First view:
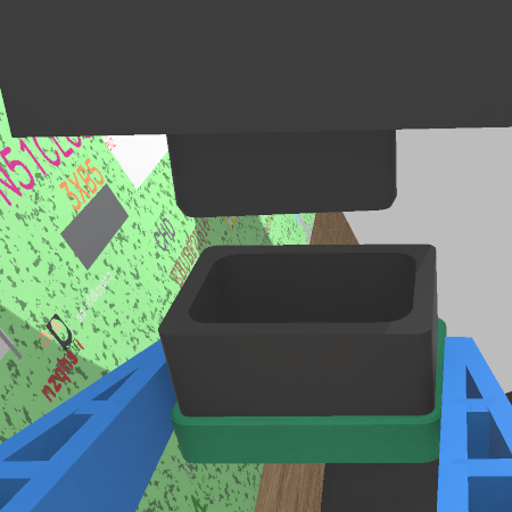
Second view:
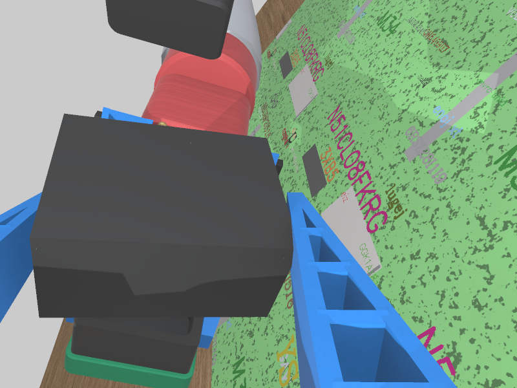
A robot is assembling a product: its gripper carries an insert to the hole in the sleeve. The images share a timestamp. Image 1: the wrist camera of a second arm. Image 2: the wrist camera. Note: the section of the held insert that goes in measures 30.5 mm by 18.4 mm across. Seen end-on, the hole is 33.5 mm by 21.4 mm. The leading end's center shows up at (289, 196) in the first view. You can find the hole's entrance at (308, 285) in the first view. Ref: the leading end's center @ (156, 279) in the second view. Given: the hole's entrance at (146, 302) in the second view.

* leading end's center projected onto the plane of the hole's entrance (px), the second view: (149, 308)
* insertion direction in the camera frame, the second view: [-0.29, 0.80, 0.53]
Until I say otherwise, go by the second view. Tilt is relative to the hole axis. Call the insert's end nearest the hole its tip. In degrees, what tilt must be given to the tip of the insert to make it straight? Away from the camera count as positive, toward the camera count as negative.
-8°
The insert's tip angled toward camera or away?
away
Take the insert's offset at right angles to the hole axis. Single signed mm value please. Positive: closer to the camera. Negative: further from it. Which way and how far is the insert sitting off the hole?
2.6
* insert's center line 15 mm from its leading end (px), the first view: (281, 92)
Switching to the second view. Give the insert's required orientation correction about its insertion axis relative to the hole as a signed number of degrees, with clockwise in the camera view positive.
12°
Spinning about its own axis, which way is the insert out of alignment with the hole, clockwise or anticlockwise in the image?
It's out anticlockwise.
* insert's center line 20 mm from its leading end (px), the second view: (163, 237)
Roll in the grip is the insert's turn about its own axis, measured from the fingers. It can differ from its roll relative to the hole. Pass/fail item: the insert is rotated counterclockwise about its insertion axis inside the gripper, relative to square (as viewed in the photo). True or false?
True
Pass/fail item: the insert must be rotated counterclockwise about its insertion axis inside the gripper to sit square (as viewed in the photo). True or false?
False
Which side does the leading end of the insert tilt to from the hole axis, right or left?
right
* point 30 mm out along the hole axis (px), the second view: (161, 235)
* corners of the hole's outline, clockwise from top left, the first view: (218, 253), (417, 252), (411, 322), (181, 323)
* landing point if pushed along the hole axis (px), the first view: (300, 277)
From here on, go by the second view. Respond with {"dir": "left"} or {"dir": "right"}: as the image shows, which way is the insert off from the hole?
{"dir": "right"}
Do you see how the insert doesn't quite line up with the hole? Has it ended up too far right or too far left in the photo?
It's ended up too far right.
